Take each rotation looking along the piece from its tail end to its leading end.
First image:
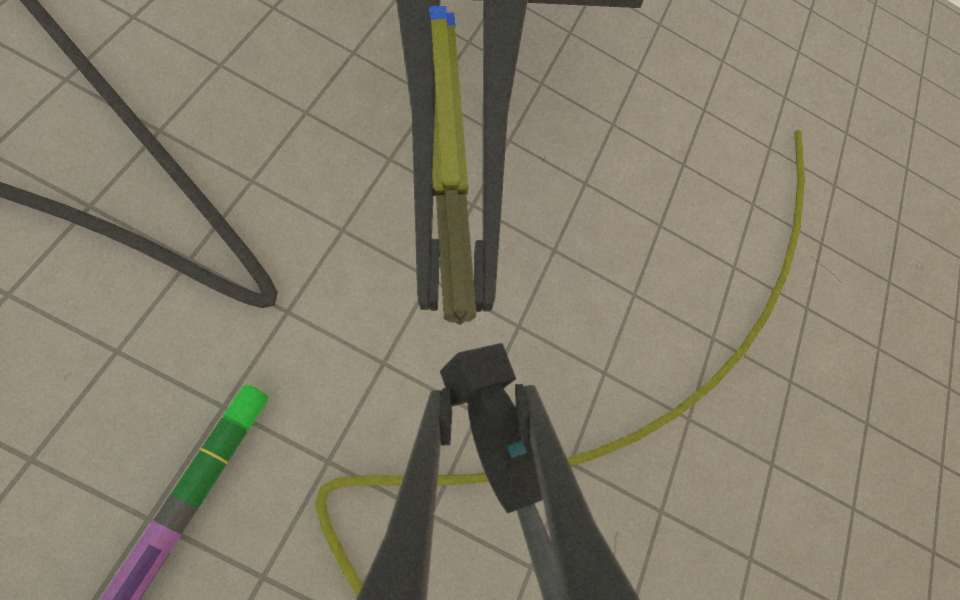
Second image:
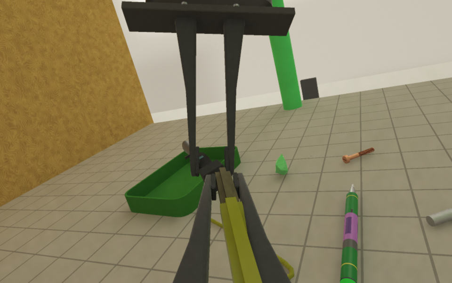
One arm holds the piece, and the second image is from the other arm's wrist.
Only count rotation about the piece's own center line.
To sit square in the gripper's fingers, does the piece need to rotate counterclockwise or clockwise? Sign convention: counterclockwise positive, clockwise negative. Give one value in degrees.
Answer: 25
